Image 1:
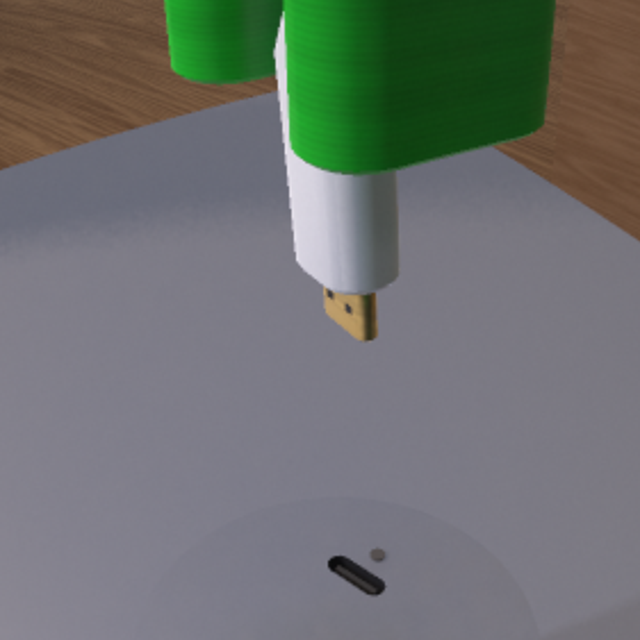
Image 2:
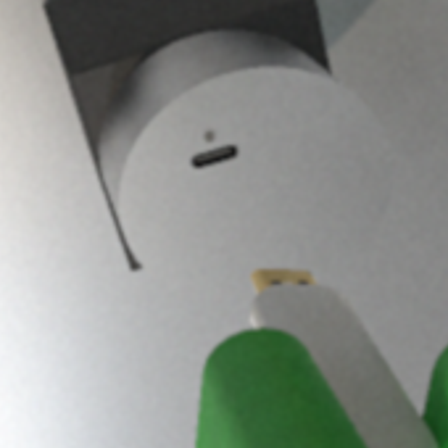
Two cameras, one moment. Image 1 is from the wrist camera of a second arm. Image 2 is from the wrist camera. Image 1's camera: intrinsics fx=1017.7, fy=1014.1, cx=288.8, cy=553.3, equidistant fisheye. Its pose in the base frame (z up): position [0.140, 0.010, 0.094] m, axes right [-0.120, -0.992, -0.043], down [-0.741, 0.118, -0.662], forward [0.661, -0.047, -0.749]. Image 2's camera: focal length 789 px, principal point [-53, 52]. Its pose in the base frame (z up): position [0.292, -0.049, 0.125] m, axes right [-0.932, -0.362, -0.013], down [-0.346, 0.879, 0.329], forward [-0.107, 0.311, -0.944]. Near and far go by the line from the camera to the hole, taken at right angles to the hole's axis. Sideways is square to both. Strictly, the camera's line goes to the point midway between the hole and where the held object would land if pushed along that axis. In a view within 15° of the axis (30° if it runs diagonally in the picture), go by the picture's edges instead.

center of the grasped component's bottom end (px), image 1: [351, 324]
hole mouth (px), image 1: [356, 575]
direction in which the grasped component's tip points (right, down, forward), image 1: [0.09, 0.69, 0.72]
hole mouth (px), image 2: [214, 156]
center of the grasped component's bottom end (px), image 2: [280, 275]
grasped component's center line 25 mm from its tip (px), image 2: [353, 416]
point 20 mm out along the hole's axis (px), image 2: [252, 213]
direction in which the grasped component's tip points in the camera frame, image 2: [0.07, -0.35, 0.93]
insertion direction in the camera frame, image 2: [0.01, -0.33, 0.94]
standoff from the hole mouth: 38.0 mm
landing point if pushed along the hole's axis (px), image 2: [201, 152]
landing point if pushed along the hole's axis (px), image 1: [351, 560]
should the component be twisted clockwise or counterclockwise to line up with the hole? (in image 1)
counterclockwise
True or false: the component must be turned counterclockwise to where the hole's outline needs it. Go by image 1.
True
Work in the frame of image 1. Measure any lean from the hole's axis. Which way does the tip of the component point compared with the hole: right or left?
Right
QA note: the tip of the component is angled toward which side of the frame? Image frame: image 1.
Right
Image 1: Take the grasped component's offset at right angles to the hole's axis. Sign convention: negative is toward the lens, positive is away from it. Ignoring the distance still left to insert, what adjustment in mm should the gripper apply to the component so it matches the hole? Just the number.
-2.6
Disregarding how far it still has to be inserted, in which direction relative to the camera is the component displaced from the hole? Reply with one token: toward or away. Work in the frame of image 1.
away
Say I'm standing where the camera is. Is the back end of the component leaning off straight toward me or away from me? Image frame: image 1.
Away
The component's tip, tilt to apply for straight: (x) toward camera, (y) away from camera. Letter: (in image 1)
y
